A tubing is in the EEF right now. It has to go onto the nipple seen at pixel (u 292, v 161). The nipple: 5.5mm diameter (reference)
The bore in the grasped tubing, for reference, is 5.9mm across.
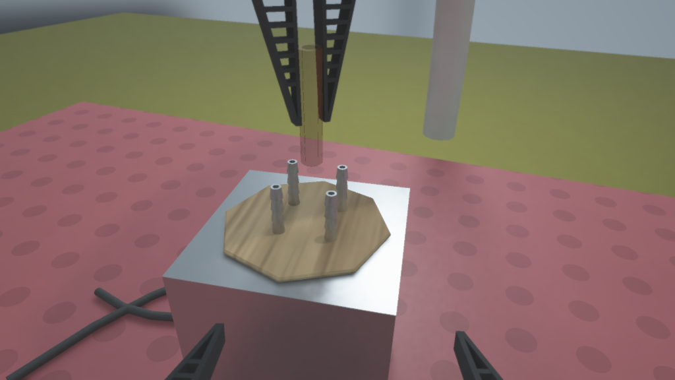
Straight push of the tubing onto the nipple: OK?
No. Swing the tubing's rear end 5° further from the camera, pivoting on its lower end. Move the tubing 9 mm to the left and 1 mm further from the camera. Then guide it straight on.
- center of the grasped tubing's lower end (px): (311, 161)
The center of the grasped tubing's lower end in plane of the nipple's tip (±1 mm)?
yes
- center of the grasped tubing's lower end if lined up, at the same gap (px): (292, 160)
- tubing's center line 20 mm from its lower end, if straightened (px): (311, 118)
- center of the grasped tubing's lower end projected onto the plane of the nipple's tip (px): (311, 162)
